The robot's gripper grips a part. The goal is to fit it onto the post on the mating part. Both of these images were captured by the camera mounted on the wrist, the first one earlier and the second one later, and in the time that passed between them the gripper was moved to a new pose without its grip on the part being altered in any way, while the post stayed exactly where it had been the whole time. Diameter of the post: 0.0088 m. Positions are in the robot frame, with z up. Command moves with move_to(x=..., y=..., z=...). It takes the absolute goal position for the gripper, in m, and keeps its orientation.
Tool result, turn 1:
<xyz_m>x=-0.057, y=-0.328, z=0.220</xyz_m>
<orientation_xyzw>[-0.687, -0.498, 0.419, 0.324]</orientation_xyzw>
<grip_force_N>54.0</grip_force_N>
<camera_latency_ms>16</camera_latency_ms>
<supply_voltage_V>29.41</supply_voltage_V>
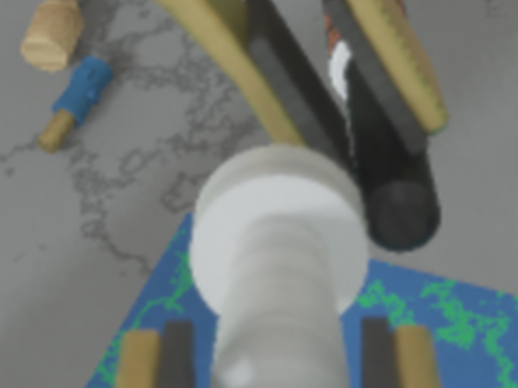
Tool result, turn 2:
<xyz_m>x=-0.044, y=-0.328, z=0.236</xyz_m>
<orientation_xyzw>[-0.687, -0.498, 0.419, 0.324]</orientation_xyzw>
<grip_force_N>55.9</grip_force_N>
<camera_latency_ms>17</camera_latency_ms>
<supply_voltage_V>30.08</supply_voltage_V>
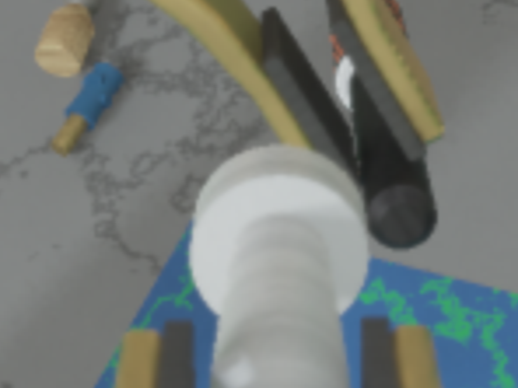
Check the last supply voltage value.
30.08 V
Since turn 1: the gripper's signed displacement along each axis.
x=0.013, y=0.000, z=0.016
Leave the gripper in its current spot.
move_to(x=-0.044, y=-0.328, z=0.236)
